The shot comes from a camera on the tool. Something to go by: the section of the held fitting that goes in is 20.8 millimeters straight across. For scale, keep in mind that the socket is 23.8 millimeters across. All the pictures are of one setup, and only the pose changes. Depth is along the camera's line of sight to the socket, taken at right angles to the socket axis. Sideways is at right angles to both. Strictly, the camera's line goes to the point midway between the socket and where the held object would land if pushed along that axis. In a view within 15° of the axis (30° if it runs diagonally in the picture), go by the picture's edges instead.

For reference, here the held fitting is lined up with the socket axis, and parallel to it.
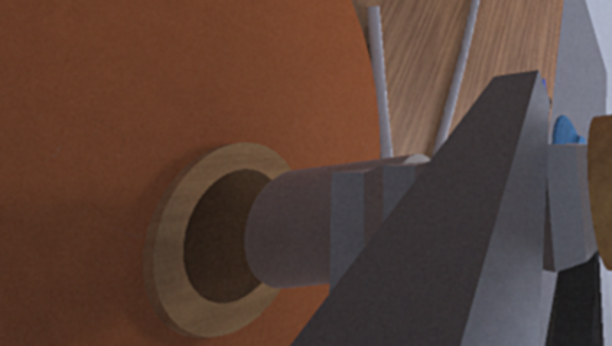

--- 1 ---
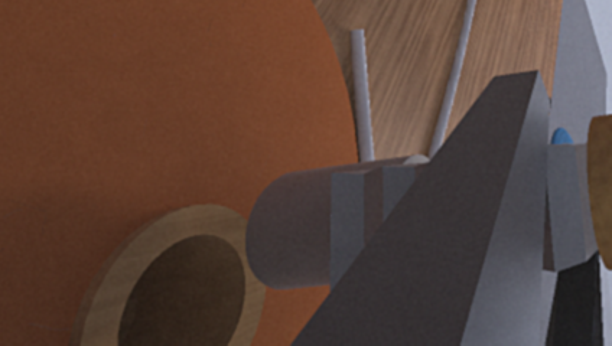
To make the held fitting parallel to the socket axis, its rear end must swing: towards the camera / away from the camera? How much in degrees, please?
0°
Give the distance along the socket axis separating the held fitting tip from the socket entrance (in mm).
10.8 mm
